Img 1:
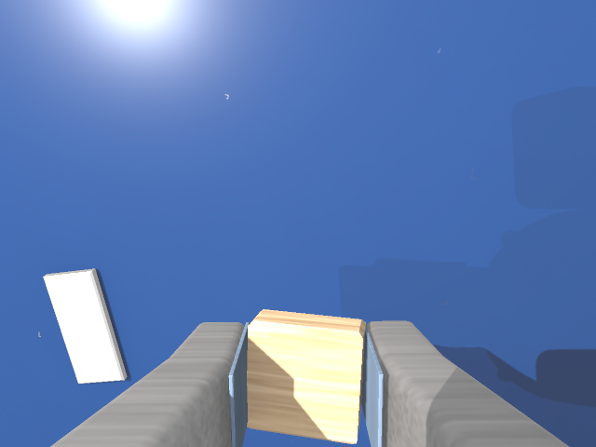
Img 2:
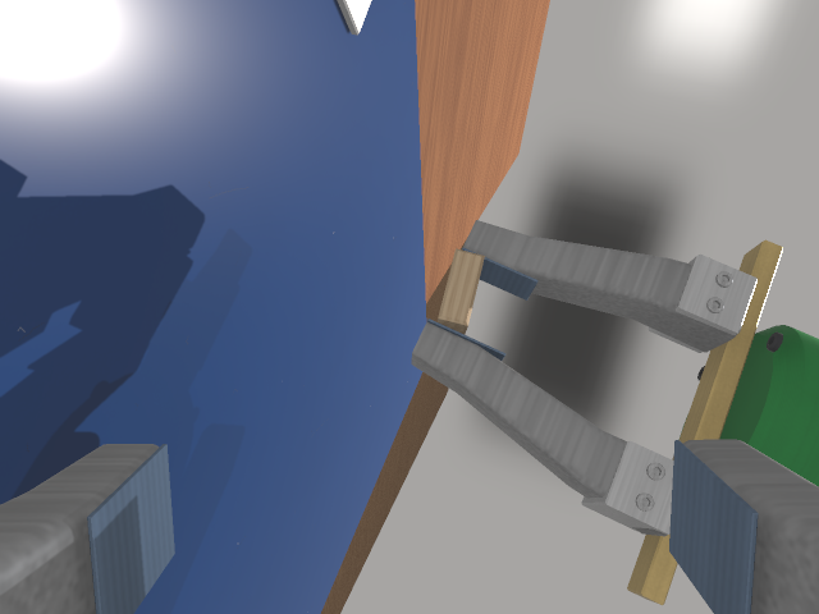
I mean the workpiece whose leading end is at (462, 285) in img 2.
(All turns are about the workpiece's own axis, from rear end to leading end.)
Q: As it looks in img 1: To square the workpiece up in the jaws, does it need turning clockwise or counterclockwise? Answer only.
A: Counterclockwise

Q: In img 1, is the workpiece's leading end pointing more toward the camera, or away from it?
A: Away

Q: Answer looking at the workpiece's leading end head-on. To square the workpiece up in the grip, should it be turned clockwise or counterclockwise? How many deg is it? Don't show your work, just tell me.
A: Clockwise, 10.9°
